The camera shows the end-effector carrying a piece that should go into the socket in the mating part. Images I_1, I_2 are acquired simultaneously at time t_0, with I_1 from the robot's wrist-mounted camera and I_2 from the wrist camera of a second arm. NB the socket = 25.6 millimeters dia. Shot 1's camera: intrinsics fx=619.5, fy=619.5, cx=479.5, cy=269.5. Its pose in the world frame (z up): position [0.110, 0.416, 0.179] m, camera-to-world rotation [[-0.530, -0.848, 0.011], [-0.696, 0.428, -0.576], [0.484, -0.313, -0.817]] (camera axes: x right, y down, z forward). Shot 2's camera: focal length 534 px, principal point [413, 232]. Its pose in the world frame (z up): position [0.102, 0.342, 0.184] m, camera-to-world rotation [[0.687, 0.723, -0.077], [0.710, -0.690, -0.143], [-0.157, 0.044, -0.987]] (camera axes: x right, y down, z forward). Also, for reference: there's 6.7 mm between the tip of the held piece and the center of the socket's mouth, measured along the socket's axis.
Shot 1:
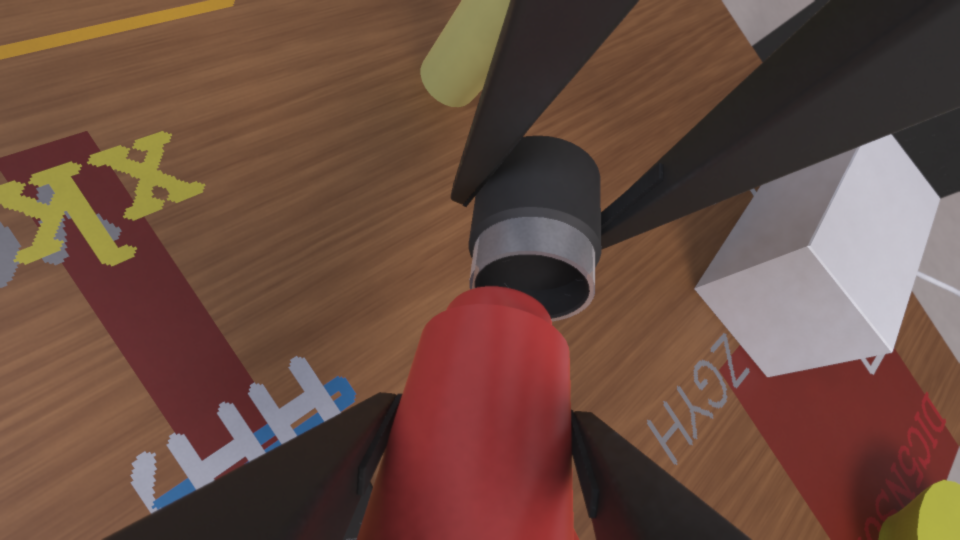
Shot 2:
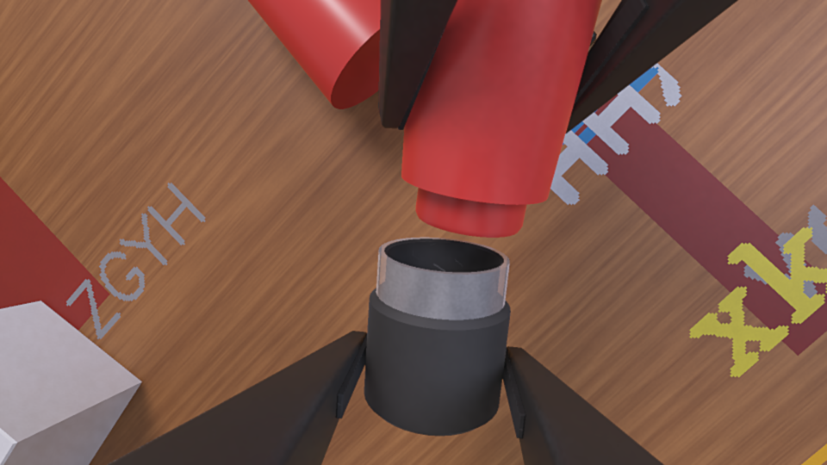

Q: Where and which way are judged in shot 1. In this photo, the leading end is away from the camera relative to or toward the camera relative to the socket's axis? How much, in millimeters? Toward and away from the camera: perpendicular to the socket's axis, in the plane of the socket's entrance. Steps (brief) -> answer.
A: Shot 1: leading end at [498, 318], socket at [531, 289]
Shot 2: leading end at [467, 221], socket at [443, 253]
Let g be the gap along the axis, d the offset away from shot 1's camera, and s the offset to the right in shot 1
s ≈ -7.0 mm
In shot 1 it looks 7.3 mm out along the axis: 0.82 g + 0.57 d + 0.02 s = 7.3
In shot 2 it looks 4.8 mm across the axis (right is positive): -0.43 d - 0.9 s = 4.8
Solving: g = 6.6 mm, d = 3.5 mm
Answer: Away, 3.5 mm
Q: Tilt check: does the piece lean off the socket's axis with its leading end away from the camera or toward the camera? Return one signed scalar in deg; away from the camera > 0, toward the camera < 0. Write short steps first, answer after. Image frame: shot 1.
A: If it were straight, the piece would be seen about 58° from end-on
It's seen about 54° from end-on
Its back end leans 58 - 54 = 4° toward the camera, so its leading end points away from the camera
Answer: 4
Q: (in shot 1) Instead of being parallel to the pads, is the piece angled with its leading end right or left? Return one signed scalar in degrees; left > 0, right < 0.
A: -3
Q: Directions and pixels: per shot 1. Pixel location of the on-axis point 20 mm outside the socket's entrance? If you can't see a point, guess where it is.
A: [526, 366]
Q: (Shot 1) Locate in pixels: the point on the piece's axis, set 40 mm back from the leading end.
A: [474, 487]
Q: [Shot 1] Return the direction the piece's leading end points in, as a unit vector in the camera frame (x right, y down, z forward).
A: [0.13, -0.75, 0.64]
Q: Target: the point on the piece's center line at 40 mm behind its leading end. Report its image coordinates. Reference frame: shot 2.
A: [497, 39]
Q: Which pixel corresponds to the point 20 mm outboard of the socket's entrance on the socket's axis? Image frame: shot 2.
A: [451, 164]
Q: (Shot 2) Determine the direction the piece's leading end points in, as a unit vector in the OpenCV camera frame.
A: [-0.13, 0.95, 0.29]
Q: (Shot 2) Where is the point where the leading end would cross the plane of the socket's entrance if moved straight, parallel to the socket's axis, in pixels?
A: [465, 248]
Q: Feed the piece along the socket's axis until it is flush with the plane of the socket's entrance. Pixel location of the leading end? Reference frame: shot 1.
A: [501, 295]
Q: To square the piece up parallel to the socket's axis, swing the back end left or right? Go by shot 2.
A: Left
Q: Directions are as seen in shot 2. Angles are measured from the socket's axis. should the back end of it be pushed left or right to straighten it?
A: left
